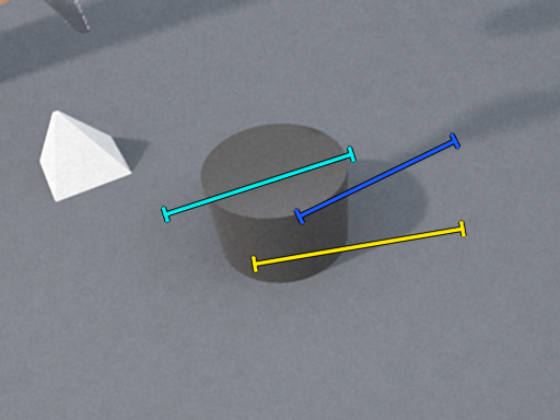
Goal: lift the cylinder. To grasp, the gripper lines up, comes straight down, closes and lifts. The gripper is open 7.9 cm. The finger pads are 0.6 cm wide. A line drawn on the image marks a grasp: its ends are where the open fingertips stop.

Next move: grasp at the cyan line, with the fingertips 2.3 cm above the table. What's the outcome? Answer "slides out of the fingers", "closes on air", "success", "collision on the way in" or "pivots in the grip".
success
